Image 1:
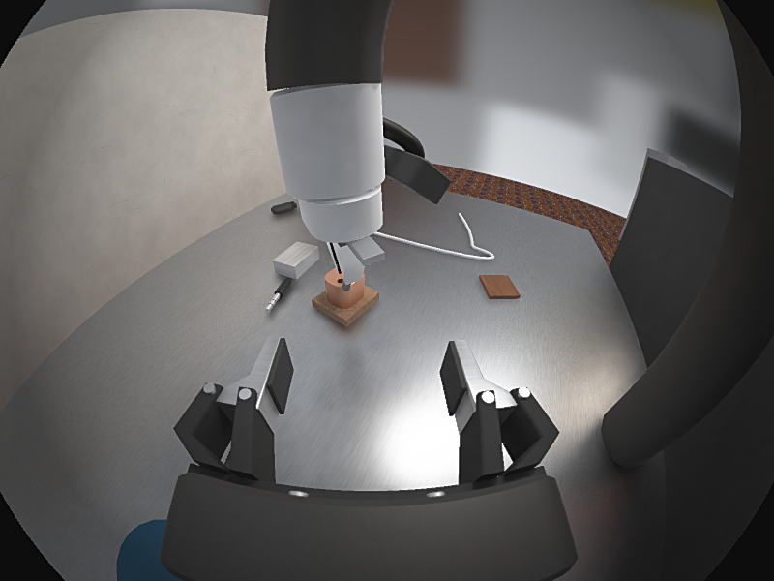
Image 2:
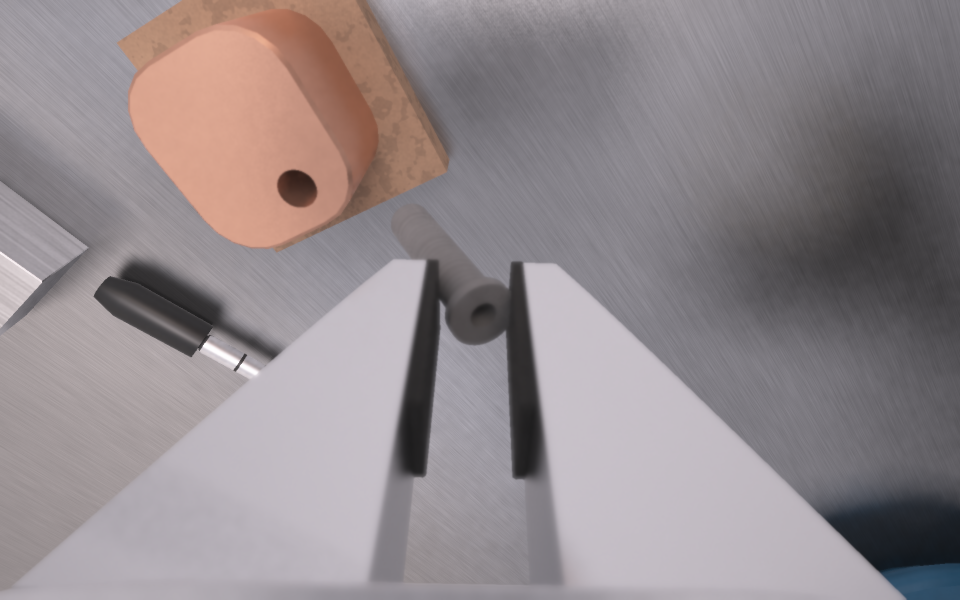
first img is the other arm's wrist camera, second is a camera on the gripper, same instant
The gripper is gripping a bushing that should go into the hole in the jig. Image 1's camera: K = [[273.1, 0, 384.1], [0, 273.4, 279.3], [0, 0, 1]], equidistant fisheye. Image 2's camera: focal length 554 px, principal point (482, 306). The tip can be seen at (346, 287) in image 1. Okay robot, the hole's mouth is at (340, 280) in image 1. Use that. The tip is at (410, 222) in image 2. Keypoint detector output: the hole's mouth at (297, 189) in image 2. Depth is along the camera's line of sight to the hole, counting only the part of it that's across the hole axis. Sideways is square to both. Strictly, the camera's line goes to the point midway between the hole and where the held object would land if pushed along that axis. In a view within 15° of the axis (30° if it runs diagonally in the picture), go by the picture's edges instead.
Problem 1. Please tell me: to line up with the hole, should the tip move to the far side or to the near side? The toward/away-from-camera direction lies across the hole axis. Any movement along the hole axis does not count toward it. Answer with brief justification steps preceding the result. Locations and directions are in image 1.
Image 1: tip at (346, 287), hole at (340, 280)
Image 2: tip at (410, 222), hole at (297, 189)
Let g be the gap along the axis, d the offset away from image 1's camera, and s the offset to the right in image 1
s ≈ 4.8 mm
In image 1 it looks -7.1 mm out along the axis: 0.8 g + 0.59 d - 0.01 s = -7.1
In image 2 it looks 19.4 mm across the axis (right is positive): -0.92 d - 0.4 s = 19.4
Solving: g = 8.3 mm, d = -23.2 mm
Answer: Far side
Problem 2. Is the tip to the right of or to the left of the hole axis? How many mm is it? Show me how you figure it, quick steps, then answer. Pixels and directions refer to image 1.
Tip at (346, 287), hole at (340, 280)
Gap along the axis ≈ 8.4 mm
Pushed straight in, it lands at (346, 294)
Its miss has a component of 4.8 px right
Scale that way ≈ 0.98 px/mm
Offset = 4.8 / 0.98 = 4.9 mm
Answer: Right, 4.9 mm
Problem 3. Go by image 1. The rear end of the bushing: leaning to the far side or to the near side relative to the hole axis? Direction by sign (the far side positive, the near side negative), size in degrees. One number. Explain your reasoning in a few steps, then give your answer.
If it were straight, the bushing would be seen about 52° from end-on
It's seen about 29° from end-on
Its rear end leans 52 - 29 = 23° to the near side, so its tip points to the far side
Answer: -23
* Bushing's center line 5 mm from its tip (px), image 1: (346, 285)
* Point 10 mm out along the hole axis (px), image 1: (340, 273)
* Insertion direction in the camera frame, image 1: [-0.04, 0.80, 0.59]
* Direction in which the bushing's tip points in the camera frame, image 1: [-0.22, 0.50, 0.84]
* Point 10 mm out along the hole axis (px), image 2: (281, 208)
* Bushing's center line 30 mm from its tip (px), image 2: (472, 301)
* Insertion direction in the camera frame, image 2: [0.02, -0.54, 0.84]
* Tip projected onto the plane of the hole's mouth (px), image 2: (415, 205)
